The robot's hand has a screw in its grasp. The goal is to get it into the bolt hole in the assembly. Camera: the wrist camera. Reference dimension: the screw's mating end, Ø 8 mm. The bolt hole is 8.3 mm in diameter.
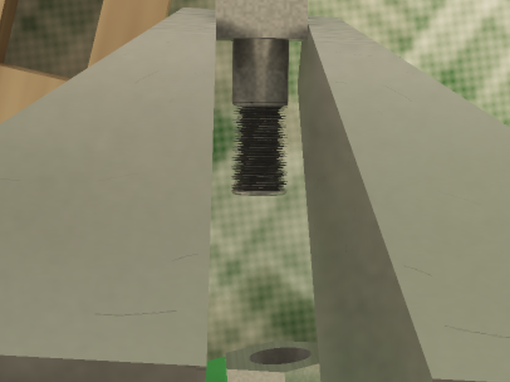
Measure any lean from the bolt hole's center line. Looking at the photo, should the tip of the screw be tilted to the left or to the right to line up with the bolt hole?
To the right.
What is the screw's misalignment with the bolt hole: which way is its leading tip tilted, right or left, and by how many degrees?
Left, 5 degrees
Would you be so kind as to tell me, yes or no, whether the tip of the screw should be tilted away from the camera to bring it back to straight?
Yes
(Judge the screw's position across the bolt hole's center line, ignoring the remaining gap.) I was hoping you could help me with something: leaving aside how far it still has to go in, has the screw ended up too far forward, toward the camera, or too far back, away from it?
back
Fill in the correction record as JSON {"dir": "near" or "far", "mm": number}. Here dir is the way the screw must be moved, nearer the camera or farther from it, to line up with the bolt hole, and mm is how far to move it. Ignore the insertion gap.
{"dir": "near", "mm": 6.2}
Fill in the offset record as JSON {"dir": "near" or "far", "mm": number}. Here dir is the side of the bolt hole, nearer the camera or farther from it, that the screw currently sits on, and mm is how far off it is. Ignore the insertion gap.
{"dir": "far", "mm": 6.2}
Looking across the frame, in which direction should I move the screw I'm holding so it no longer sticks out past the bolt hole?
To the right.
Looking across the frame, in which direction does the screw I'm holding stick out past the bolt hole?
To the left.
